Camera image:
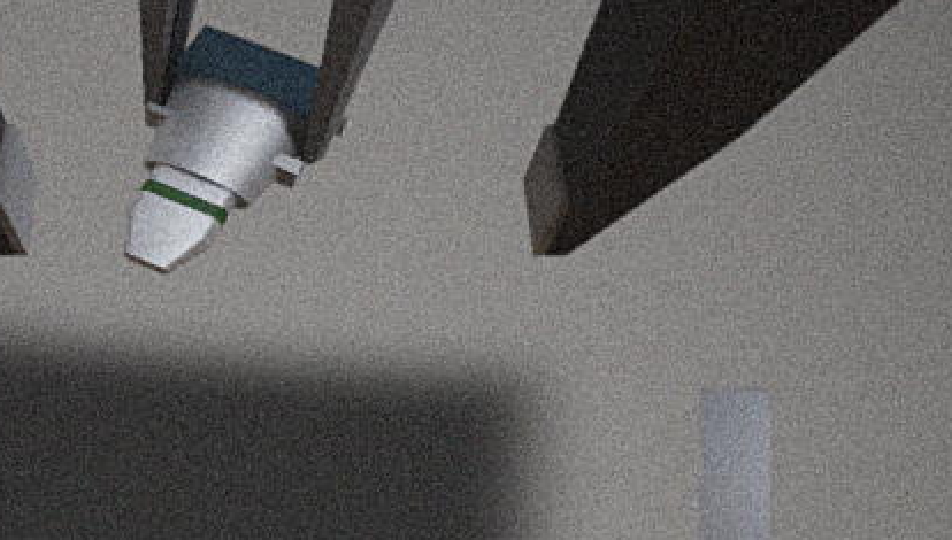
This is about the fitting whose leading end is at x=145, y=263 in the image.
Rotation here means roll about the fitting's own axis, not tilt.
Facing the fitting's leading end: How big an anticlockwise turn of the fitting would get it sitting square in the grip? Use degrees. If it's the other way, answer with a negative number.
9
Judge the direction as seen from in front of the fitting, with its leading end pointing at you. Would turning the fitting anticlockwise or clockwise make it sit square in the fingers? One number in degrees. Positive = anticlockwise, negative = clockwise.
9
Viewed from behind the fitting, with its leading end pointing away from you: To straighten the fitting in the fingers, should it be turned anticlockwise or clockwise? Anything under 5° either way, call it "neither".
Clockwise
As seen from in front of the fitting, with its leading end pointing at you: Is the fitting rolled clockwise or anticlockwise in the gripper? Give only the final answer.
Clockwise
